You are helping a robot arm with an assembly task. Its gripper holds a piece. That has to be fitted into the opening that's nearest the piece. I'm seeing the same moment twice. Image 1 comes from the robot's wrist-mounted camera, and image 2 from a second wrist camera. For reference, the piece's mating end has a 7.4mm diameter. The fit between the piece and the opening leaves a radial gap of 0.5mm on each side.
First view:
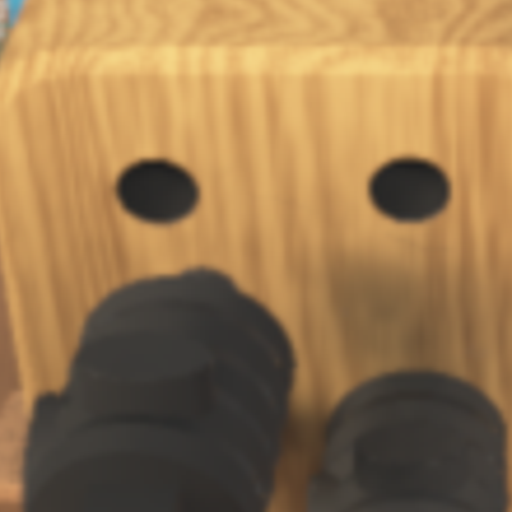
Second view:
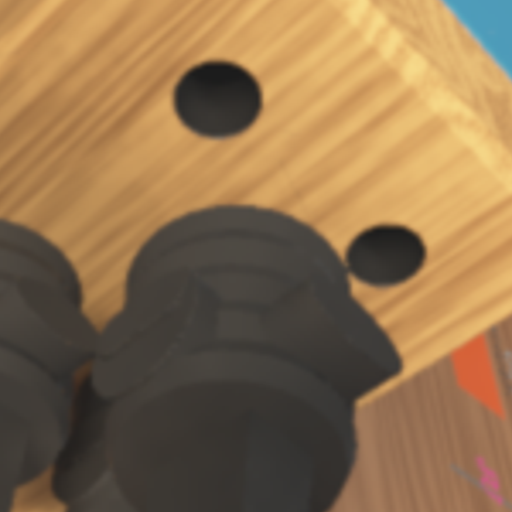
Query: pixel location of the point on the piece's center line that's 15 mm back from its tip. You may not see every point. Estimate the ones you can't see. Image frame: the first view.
x=176, y=403
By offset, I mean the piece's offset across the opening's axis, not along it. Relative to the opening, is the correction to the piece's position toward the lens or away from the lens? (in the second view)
Toward the lens
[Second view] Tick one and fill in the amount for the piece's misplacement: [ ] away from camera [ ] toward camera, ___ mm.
Away from camera, 7 mm
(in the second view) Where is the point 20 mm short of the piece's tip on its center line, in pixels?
x=234, y=381
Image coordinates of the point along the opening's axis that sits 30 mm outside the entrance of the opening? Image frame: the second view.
x=215, y=309
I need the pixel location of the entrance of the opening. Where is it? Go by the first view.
x=157, y=192
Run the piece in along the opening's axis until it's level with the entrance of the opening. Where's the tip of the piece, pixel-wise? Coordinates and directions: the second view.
x=240, y=158
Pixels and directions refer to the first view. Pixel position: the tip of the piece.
x=205, y=294
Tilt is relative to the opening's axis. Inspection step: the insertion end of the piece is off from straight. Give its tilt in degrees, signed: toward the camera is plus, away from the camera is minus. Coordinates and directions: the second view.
-2°
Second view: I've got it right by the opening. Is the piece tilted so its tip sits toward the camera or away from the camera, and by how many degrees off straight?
Tip away from the camera, 2°
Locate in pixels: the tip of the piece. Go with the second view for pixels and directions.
x=241, y=238
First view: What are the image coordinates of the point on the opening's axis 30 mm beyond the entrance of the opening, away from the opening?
x=107, y=400
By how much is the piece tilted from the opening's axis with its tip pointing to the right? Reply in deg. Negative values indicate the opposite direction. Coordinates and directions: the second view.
2
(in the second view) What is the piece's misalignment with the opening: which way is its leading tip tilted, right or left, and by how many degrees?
Right, 2 degrees
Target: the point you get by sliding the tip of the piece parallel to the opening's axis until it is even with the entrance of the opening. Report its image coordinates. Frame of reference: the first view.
x=220, y=213
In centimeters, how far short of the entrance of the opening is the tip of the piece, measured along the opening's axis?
1.3 cm
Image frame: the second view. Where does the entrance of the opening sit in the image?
x=217, y=100
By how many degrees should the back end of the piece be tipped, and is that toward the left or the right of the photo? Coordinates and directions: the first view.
3°, toward the right.
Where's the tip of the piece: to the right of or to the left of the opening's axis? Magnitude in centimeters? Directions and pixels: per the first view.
0.7 cm right
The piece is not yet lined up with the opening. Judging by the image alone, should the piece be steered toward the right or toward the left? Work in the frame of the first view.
Toward the left
